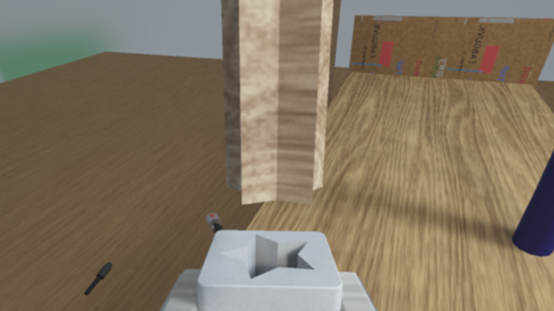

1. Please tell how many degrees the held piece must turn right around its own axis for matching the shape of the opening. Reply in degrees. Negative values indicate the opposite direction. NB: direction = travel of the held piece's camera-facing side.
16

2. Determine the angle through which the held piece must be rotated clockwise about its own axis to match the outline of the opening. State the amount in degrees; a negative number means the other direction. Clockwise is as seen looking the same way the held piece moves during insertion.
-16

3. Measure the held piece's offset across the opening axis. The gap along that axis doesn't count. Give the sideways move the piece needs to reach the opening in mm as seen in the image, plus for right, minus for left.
-1 mm

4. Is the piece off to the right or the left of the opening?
It's off to the right.

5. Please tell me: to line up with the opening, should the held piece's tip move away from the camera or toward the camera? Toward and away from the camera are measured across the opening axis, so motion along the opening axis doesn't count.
away

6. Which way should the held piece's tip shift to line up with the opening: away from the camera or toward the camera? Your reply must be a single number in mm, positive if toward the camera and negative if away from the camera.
-4

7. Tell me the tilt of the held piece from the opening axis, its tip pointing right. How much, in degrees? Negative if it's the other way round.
0
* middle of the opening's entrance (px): (269, 253)
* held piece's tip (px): (274, 191)
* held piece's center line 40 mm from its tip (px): (277, 36)
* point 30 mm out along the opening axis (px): (270, 159)
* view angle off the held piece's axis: 74 degrees
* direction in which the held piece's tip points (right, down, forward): [0.00, 0.95, 0.31]
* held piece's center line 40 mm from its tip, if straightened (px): (277, 36)
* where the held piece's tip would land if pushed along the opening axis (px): (273, 260)
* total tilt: 0 degrees
